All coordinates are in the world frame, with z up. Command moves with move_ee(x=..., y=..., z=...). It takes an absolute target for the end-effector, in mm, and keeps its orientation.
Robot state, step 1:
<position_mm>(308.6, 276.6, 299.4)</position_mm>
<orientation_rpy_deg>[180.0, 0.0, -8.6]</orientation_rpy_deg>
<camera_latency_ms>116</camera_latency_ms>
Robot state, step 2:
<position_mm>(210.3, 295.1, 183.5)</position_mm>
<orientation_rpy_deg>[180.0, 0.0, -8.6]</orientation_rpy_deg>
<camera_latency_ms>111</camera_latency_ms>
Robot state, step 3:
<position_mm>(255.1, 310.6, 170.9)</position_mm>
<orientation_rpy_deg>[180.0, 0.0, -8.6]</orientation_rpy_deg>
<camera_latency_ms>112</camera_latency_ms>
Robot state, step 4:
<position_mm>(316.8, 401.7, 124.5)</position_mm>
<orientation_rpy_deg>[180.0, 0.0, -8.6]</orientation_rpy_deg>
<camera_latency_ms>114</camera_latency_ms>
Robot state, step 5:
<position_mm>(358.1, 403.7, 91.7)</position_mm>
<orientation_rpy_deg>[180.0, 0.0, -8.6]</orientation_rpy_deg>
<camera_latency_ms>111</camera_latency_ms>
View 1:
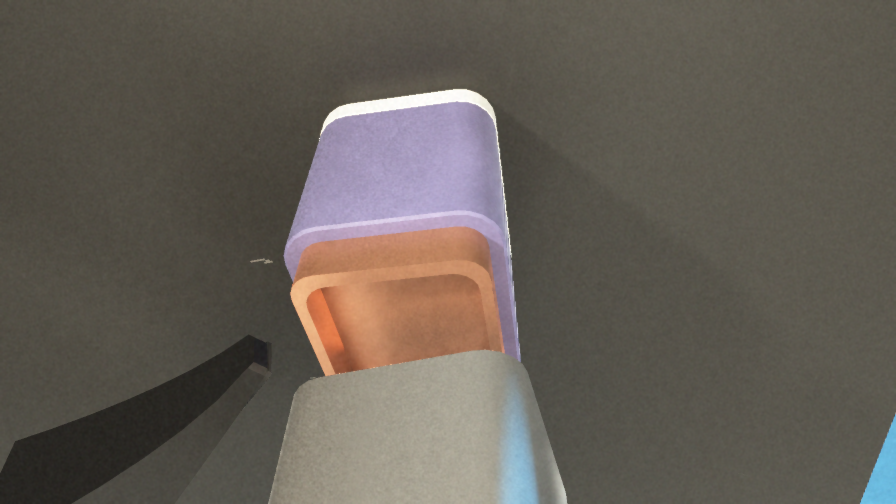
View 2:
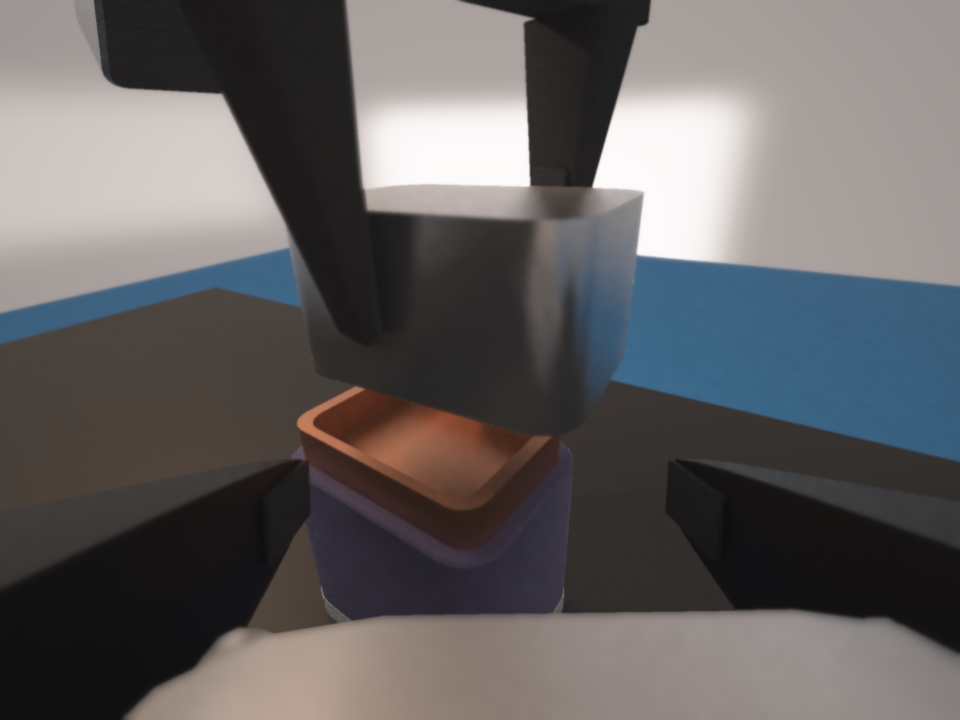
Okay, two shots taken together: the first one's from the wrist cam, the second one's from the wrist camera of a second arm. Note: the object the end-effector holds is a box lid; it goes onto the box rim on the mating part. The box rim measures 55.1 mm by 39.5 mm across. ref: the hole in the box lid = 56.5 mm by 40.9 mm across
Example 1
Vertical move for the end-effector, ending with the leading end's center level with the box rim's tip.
move_ee(x=358.1, y=403.7, z=74.8)
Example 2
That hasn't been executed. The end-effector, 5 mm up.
move_ee(x=358.1, y=403.7, z=96.7)
